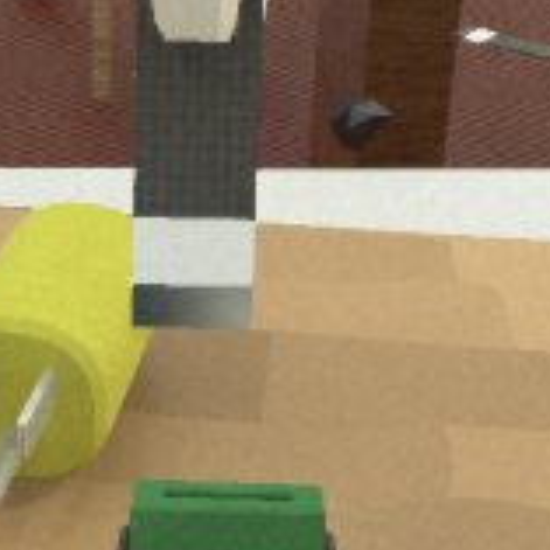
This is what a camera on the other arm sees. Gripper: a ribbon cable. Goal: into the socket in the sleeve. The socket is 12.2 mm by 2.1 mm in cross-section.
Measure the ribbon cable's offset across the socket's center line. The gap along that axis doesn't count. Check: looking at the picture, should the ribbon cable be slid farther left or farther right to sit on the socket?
Farther right
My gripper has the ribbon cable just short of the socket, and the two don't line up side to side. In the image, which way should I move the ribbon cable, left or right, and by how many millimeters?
Right, 4.0 mm
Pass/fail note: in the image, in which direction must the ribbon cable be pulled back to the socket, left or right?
Right
